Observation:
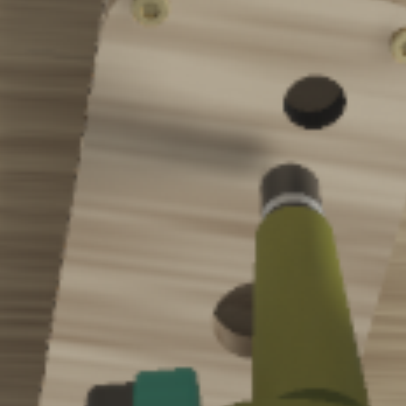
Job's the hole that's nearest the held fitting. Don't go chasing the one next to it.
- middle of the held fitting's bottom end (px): [289, 187]
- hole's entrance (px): [314, 102]
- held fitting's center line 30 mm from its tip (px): [305, 360]
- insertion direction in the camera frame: [-0.02, -0.38, 0.93]
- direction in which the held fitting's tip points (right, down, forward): [0.01, -0.38, 0.93]
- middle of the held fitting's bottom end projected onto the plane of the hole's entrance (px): [285, 160]
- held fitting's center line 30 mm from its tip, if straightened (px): [315, 359]
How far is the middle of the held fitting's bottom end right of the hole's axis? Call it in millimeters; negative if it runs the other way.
-5.1
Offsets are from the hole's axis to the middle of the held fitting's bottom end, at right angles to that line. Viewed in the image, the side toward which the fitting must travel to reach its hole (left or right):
Right
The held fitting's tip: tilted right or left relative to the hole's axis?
right
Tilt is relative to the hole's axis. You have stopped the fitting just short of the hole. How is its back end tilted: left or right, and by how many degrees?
Left, 2°
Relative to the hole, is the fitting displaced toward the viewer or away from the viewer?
Away from the viewer
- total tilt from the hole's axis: 2°
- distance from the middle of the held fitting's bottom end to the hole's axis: 9.5 mm
